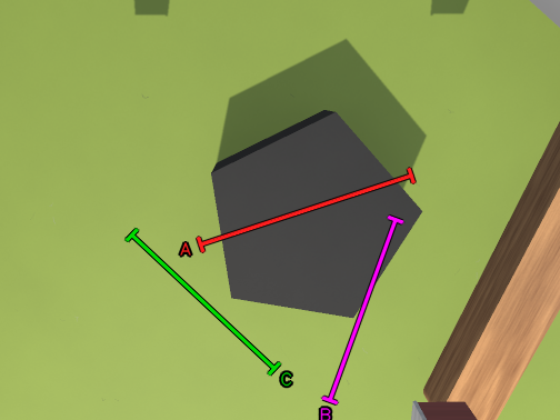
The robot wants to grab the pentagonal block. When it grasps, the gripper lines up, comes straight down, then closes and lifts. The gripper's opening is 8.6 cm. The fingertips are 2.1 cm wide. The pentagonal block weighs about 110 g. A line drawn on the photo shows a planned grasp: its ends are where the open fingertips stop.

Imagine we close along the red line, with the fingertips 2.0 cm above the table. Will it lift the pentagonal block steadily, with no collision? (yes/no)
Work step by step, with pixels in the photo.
Open fingertips: (200, 244) and (411, 175)
Way in: clear.
The fingers overlap it by 1.0 cm from their tips.
Width at the pads: 7.5 cm
Once gripped, the pads press on it about 20° from head-on.
Weight: about 110 g
Center of mass: (306, 217), 0.4 cm horizontally from the middle of where it's gripped
The pads can hold that.
Answer: yes
